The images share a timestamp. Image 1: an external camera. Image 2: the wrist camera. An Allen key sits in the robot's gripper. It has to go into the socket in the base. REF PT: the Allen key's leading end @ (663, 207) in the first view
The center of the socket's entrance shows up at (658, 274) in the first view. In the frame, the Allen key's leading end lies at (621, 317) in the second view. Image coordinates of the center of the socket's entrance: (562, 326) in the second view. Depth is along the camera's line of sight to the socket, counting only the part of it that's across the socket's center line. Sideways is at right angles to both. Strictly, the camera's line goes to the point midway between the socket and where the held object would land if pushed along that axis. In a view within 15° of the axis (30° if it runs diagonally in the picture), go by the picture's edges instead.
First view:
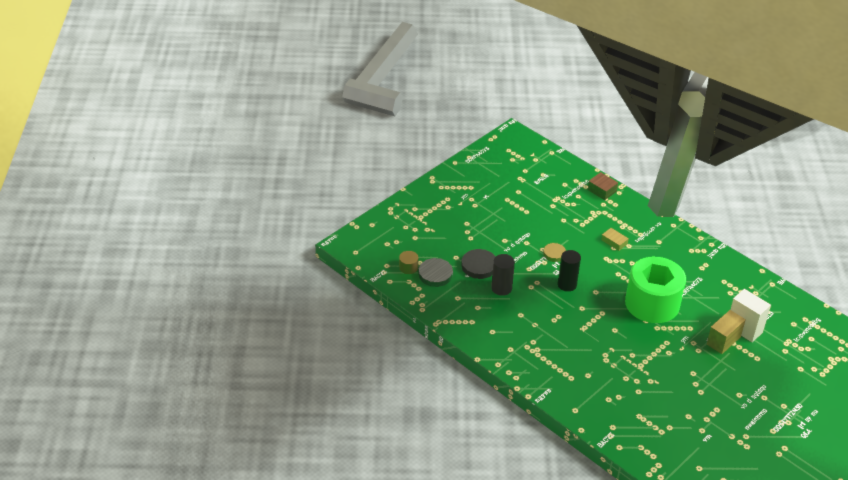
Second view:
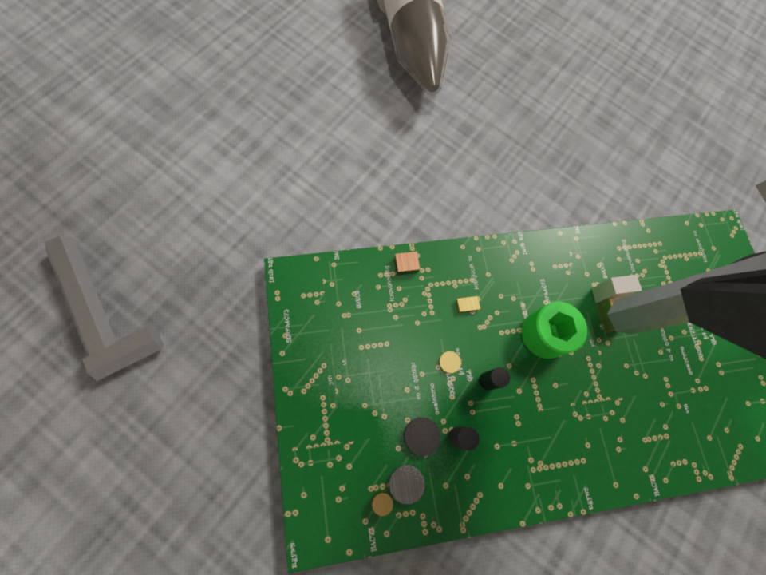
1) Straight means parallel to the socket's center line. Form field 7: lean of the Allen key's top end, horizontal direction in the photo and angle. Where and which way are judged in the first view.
Right, 5°

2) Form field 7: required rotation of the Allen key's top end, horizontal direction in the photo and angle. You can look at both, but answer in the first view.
Left, 5°

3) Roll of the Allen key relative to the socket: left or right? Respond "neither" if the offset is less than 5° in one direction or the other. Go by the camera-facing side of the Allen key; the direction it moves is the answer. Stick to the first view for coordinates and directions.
Right

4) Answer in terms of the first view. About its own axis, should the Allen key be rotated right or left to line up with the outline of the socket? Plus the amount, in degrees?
Left, 16°

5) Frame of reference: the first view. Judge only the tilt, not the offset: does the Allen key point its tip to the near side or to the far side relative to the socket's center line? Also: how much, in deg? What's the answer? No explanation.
Far side, 7°

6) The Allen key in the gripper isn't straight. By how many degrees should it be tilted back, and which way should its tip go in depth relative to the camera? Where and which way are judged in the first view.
7°, tip toward the camera

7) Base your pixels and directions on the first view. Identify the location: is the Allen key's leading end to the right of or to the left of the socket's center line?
Left

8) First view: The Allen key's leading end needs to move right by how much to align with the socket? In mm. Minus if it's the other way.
1.7

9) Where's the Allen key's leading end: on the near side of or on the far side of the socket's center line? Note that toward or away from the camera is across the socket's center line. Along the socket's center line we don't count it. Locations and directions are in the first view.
Near side

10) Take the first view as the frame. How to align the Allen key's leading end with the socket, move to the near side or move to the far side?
Far side
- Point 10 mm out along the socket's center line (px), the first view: (665, 239)
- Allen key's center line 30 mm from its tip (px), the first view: (699, 97)
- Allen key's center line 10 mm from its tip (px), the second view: (671, 304)
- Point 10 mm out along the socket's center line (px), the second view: (587, 315)
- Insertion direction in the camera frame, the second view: [-0.09, 0.30, 0.95]
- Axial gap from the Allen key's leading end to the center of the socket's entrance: 20.1 mm
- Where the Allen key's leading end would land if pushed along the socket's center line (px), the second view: (564, 339)
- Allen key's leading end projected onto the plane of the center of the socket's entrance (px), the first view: (648, 280)
